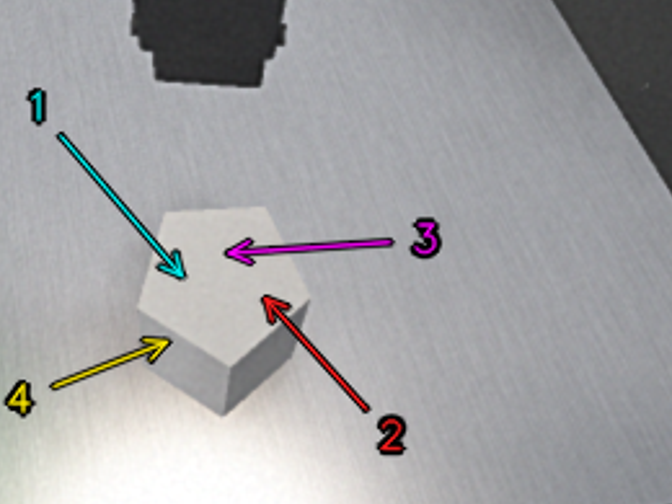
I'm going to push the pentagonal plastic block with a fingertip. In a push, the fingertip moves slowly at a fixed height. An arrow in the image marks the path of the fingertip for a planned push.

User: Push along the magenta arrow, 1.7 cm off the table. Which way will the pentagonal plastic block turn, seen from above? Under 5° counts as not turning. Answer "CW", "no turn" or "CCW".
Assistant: CCW

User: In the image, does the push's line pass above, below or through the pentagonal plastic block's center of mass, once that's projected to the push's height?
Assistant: Above it

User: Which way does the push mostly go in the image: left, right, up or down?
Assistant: left

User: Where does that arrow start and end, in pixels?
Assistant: From (390, 242) to (229, 253)
